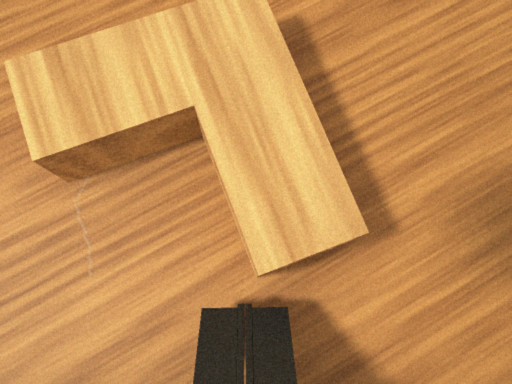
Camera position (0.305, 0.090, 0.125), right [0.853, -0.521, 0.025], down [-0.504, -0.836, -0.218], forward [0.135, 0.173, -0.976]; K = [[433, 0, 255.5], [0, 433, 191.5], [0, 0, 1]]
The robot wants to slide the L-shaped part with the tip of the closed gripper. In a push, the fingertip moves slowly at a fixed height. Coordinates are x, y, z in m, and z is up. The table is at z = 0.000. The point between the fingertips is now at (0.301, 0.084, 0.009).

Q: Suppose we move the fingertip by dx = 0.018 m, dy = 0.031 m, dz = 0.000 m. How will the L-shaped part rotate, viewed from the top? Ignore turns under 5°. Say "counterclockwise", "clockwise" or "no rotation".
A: counterclockwise

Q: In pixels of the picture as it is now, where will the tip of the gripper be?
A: (243, 182)

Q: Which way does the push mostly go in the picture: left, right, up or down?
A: up
